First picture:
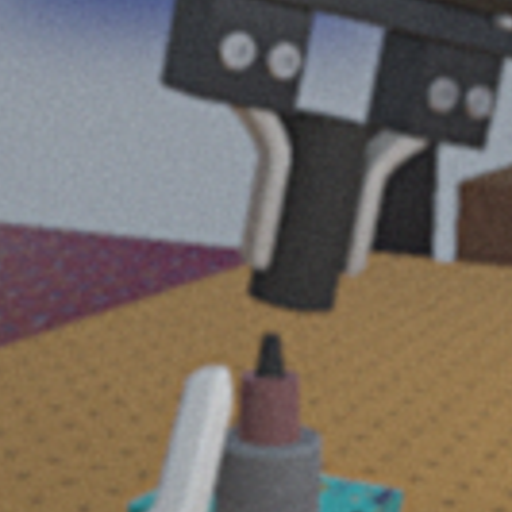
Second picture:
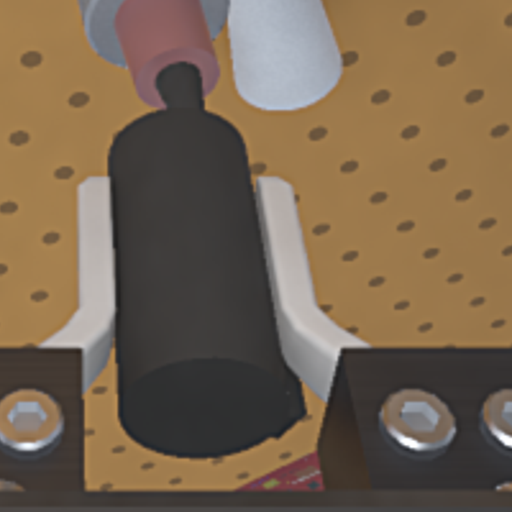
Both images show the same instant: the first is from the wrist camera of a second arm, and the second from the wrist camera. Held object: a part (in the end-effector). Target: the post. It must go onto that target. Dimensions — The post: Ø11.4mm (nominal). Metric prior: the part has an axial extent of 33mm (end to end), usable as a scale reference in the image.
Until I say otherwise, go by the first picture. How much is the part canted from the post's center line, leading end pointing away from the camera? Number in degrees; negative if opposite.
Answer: 0
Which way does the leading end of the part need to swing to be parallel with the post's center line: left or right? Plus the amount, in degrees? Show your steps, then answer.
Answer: Leading end at (289, 302)
30 mm back along its center line: (324, 133)
If it were straight, that would be at (294, 129)
The difference has a component of 30.3 px right
At about 5.95 px/mm, that's 30.3 / 5.95 = 5.1 mm
Its back end leans asin(5.1 / 30) = 10° that way, so its leading end points left
Answer: Right, 10°
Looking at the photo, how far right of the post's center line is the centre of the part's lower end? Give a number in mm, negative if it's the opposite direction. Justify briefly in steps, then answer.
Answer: Leading end at (289, 302), post at (271, 334)
Gap along the axis ≈ 5.7 mm
Pushed straight on, it lands at (289, 334)
Its miss has a component of 18.1 px right
Scale that way ≈ 5.8 px/mm
Offset = 18.1 / 5.8 = 3.1 mm
Answer: 3.1
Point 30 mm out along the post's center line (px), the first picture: (274, 162)
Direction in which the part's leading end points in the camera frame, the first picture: [-0.22, 0.96, 0.18]
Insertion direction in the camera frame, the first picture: [-0.06, 0.98, 0.21]
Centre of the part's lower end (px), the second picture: (176, 158)
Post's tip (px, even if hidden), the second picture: (192, 123)
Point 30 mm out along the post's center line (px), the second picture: (262, 343)
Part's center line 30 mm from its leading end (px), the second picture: (200, 382)
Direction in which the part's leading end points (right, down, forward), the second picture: [0.00, -0.66, 0.75]
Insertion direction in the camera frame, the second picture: [-0.15, -0.71, 0.69]
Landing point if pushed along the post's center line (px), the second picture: (166, 121)
